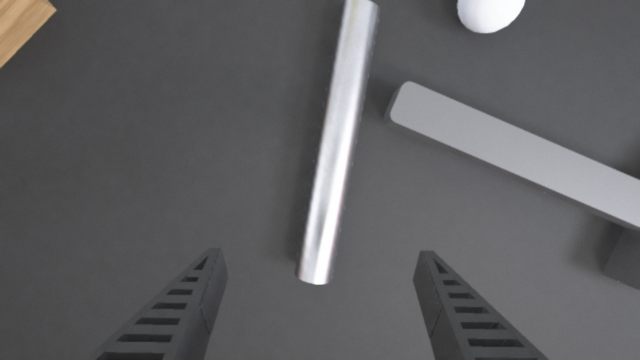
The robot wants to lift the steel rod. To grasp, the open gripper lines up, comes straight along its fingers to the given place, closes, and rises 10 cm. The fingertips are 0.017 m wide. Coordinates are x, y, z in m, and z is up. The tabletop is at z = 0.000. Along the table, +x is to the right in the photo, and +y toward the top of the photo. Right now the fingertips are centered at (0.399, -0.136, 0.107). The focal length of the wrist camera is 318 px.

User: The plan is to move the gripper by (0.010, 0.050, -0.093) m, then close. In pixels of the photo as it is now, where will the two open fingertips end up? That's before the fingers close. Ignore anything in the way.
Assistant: (279, 146) and (391, 147)

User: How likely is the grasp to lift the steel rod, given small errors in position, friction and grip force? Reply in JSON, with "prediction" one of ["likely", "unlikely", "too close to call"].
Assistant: {"prediction": "too close to call"}
